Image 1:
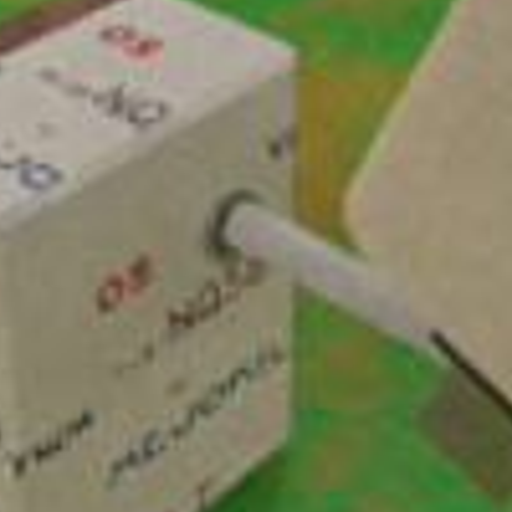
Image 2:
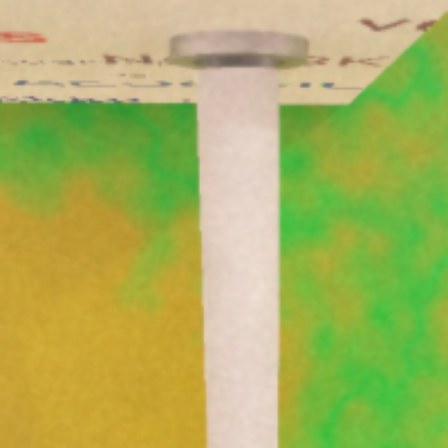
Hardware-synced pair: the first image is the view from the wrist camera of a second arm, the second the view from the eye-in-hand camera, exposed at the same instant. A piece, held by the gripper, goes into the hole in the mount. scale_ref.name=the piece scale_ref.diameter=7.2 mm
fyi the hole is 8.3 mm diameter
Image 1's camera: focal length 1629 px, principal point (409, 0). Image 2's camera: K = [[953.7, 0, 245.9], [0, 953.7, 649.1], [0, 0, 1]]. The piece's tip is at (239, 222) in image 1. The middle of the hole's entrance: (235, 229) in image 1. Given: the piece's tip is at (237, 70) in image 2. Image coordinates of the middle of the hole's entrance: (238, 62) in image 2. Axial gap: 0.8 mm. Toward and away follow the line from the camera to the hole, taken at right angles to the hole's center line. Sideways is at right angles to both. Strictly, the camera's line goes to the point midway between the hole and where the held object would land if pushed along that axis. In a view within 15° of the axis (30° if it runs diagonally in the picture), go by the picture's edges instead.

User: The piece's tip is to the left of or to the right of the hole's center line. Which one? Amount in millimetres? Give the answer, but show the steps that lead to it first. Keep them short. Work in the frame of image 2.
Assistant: Tip at (237, 70), hole at (238, 62)
Gap along the axis ≈ 0.8 mm
Pushed straight in, it lands at (237, 60)
Its miss has a component of 1.1 px to the left
Scale that way ≈ 11.51 px/mm
Offset = 1.1 / 11.51 = 0.1 mm
=> left, 0.1 mm

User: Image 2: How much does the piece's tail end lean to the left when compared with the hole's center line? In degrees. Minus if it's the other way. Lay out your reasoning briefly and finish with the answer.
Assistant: Tip at (237, 70)
30 mm back along its center line: (242, 418)
If it were straight, that would be at (237, 420)
The difference has a component of 5.2 px to the right
At about 9.97 px/mm, that's 5.2 / 9.97 = 0.5 mm
Its tail end leans asin(0.5 / 30) = 1° that way, so its tip points to the left
=> -1
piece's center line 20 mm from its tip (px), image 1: (340, 278)
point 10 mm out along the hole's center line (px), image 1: (284, 255)
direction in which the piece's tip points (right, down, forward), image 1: [-0.80, -0.34, 0.49]
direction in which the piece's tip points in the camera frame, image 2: [-0.01, -0.89, -0.45]
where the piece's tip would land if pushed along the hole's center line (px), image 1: (235, 220)

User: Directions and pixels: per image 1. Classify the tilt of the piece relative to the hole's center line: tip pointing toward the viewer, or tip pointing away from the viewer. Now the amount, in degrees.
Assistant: toward, 2 deg

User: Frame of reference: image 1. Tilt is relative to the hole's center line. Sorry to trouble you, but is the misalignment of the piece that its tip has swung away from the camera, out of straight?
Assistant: No

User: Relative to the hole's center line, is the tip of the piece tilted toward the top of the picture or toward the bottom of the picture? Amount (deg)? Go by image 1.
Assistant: up, 1 deg
